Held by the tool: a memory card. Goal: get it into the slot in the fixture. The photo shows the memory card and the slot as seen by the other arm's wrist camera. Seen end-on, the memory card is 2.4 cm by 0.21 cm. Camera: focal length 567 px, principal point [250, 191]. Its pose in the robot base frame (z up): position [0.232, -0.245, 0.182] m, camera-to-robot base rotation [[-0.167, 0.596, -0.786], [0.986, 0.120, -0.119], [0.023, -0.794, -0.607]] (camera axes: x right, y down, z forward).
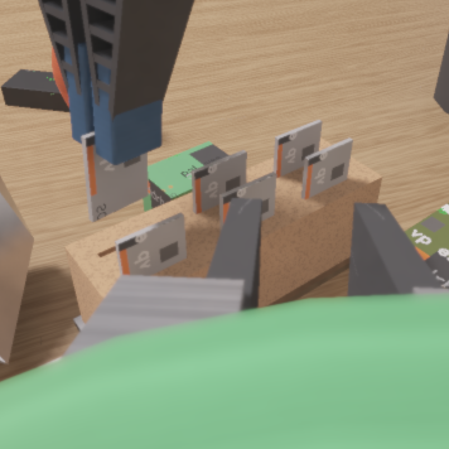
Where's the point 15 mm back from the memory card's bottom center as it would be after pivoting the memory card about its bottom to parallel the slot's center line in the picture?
[114, 172]
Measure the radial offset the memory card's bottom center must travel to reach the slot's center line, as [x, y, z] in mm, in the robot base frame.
[2.9, 3.3, 0.0]
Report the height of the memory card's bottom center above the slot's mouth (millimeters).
12.9 mm
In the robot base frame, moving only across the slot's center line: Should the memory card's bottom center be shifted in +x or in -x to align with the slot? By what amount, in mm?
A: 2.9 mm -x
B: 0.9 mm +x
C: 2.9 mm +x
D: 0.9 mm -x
C
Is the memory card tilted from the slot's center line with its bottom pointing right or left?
left
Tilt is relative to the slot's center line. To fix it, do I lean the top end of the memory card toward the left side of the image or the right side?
Left side
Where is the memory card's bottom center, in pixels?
[119, 207]
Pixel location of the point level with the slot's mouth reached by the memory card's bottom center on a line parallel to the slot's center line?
[124, 235]
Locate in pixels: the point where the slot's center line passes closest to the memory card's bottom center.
[126, 214]
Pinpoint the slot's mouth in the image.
[130, 241]
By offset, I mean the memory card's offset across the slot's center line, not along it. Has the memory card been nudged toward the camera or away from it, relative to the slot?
Away from it
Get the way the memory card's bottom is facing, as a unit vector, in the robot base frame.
[0.08, -0.04, -1.00]
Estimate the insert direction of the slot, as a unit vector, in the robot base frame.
[0.00, 0.00, -1.00]
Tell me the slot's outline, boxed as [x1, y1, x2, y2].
[96, 226, 161, 257]
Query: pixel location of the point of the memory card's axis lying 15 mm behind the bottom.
[117, 171]
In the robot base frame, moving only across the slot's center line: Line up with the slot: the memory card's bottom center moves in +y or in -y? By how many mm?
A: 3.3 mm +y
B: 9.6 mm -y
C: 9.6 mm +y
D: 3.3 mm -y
A
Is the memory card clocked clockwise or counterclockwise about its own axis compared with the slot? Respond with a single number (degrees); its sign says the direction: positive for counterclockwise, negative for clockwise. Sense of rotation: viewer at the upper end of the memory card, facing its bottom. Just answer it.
11
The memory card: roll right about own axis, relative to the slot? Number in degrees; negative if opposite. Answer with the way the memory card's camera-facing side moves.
11
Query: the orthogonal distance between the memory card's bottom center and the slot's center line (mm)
4.4 mm
